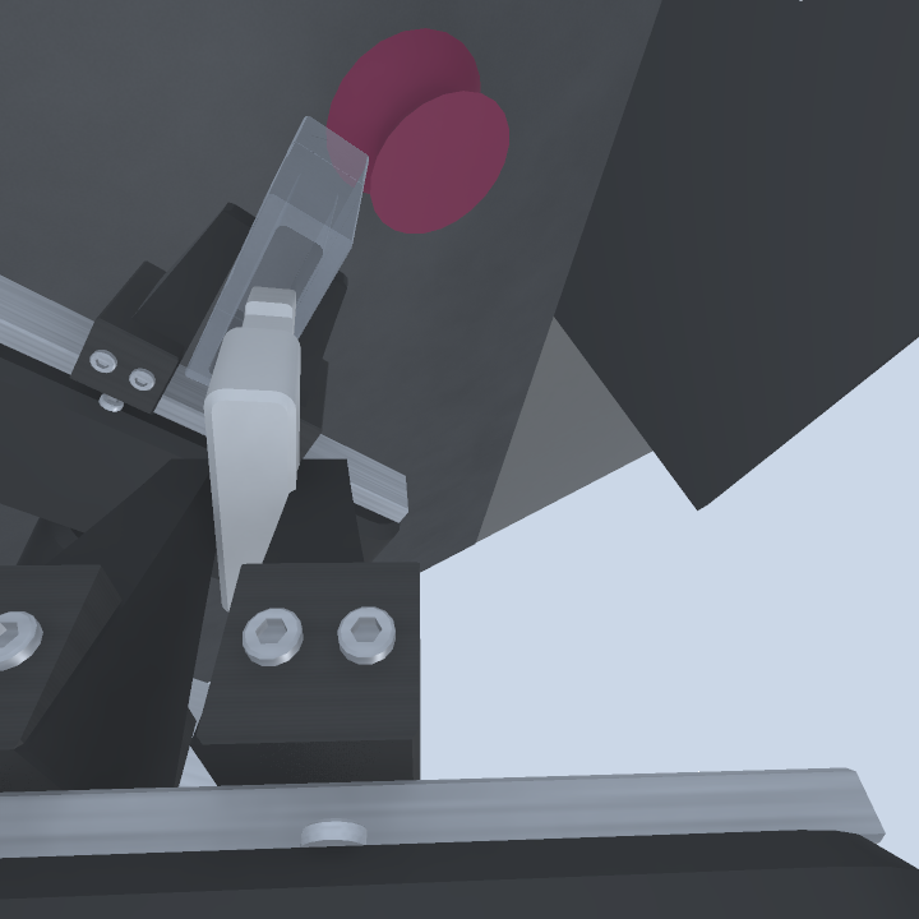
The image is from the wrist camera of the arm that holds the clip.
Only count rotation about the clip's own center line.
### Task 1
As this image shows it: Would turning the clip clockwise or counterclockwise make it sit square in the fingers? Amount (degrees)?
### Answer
counterclockwise, 7.2 deg

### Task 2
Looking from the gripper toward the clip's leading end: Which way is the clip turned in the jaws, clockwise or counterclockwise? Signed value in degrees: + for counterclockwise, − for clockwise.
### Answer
-7.2

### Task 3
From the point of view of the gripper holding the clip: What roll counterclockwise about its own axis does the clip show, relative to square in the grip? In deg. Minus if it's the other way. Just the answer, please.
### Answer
-7.2

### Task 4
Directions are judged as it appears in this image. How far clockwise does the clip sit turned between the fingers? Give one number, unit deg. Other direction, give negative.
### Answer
7.2
